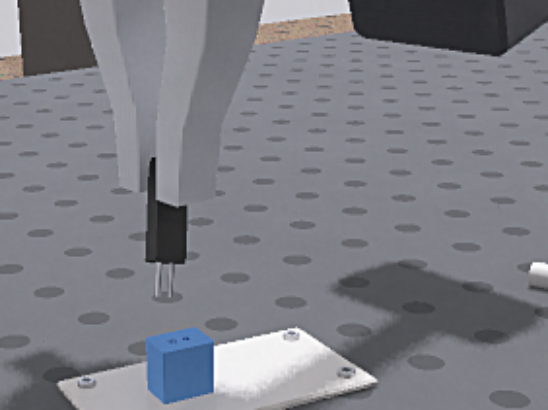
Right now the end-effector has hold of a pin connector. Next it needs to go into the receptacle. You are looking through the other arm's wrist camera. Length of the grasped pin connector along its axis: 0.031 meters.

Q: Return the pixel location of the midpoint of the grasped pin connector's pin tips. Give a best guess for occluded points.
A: (164, 296)
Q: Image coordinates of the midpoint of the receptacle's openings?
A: (179, 339)
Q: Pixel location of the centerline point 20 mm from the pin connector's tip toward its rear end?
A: (167, 208)
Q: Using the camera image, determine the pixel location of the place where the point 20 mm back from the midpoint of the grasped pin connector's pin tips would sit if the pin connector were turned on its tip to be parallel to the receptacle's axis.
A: (162, 211)
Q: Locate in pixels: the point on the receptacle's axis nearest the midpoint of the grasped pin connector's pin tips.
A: (178, 296)
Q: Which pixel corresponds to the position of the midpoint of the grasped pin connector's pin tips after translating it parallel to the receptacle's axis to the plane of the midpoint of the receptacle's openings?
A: (165, 339)
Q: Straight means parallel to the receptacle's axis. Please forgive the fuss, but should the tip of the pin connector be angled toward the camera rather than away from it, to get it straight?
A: No
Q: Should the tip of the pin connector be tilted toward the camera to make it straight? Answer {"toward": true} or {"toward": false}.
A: {"toward": false}
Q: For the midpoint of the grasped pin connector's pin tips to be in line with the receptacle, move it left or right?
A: right
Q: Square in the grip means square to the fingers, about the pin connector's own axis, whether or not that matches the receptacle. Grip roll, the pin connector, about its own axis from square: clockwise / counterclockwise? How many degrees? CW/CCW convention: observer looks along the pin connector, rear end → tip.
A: Hard to tell from this view: somewhere between 19 degrees clockwise and 23 degrees counterclockwise. I'd look again from closer, or from another side.
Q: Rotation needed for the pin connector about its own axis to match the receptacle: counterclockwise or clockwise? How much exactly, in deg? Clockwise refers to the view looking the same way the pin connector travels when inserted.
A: Hard to tell from this view: somewhere between 22 degrees clockwise and 20 degrees counterclockwise. A closer look or another angle would help.
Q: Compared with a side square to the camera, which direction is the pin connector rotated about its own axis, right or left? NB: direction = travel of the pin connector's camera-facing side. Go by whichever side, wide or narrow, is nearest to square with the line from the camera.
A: right
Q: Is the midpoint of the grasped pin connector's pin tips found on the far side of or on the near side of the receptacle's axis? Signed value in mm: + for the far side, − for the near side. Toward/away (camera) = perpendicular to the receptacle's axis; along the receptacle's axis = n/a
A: +0.2
